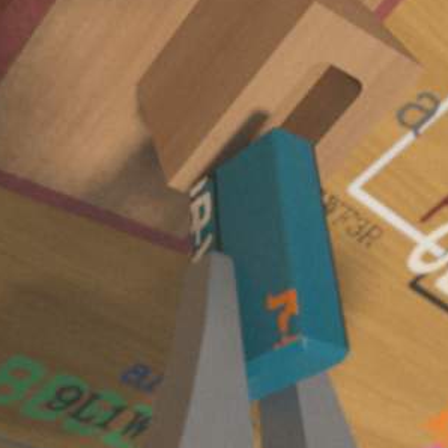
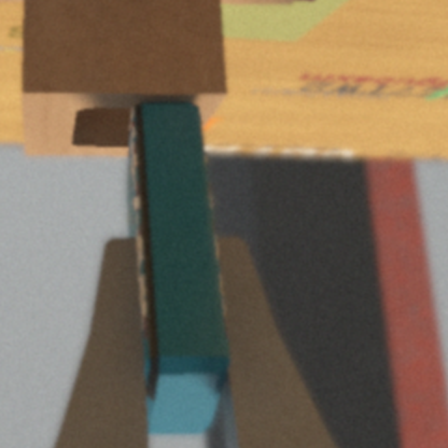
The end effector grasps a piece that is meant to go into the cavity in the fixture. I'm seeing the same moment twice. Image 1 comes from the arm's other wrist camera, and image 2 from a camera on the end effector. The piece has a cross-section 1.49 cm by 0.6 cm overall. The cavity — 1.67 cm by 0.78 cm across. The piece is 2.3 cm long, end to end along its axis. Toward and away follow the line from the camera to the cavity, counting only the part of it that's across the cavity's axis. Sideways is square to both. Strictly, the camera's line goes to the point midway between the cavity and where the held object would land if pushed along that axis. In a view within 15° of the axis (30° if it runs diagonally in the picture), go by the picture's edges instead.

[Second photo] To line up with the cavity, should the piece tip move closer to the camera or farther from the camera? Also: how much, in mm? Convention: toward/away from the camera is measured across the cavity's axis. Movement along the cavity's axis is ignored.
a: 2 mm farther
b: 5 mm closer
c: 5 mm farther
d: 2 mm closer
c

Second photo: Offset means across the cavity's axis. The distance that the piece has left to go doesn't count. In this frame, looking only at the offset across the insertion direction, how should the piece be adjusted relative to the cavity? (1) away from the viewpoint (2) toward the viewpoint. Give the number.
1

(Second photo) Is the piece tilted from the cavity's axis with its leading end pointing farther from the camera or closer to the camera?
Farther

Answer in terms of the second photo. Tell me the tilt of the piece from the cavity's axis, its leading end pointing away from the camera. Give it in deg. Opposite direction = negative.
+20

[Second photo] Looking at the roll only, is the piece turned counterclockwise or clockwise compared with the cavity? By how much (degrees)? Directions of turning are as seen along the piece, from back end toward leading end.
Counterclockwise, 2 deg

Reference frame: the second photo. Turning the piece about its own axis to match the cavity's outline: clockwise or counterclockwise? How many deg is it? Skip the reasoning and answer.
Clockwise, 2 deg

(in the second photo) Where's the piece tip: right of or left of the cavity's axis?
Right

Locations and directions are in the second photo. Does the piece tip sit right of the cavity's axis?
Yes

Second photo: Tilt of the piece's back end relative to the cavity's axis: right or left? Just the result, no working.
Right
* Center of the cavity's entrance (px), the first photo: (296, 127)
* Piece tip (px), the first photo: (249, 162)
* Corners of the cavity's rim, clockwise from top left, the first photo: (318, 56), (368, 85), (276, 191), (226, 169)
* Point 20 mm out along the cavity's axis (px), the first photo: (376, 261)
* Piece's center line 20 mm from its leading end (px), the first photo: (268, 349)
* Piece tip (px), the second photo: (160, 142)
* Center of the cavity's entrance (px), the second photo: (113, 129)
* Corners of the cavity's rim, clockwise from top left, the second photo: (76, 107), (163, 108), (144, 147), (70, 146)
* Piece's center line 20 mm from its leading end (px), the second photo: (178, 369)
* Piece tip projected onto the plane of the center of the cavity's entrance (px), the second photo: (159, 116)
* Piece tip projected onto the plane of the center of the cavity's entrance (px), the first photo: (242, 148)
